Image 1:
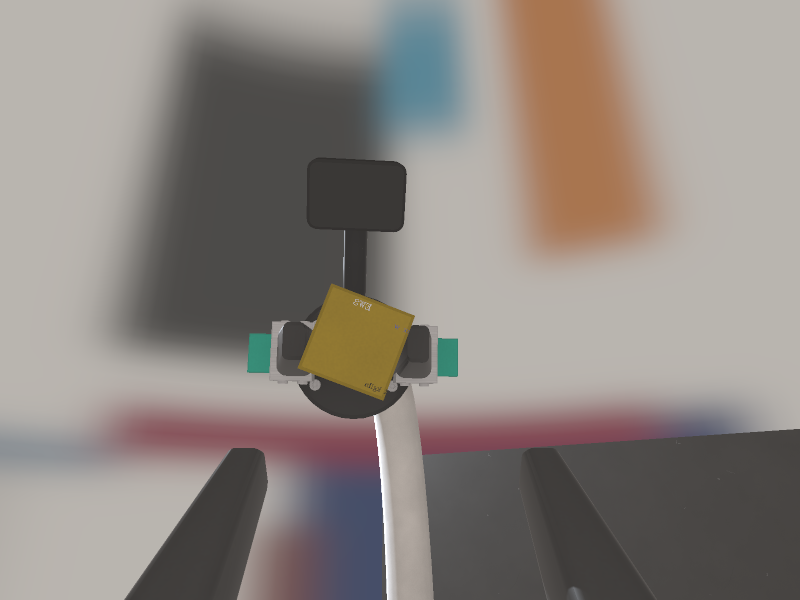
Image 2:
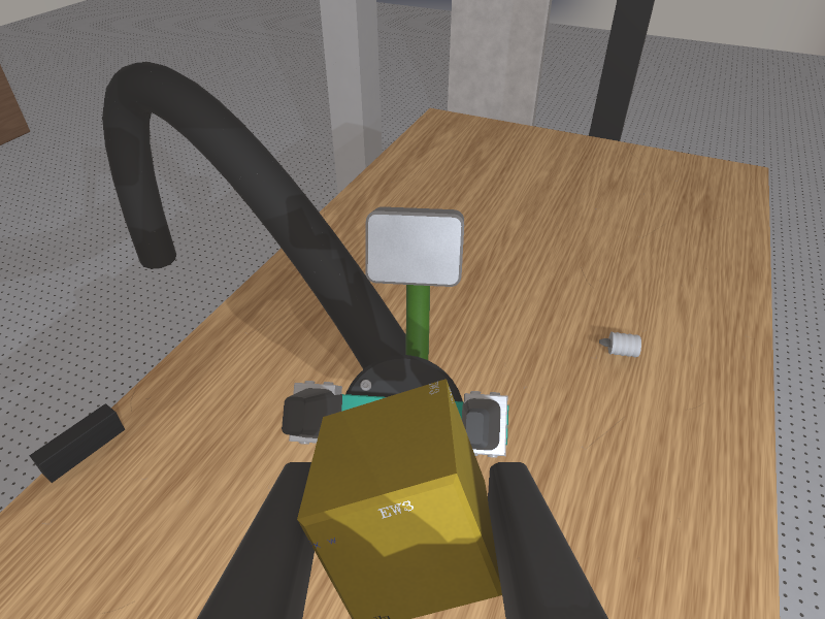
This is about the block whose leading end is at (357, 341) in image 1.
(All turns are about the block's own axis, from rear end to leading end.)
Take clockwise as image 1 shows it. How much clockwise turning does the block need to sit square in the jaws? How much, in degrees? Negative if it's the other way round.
-20

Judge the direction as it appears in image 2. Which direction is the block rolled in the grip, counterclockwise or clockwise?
counterclockwise
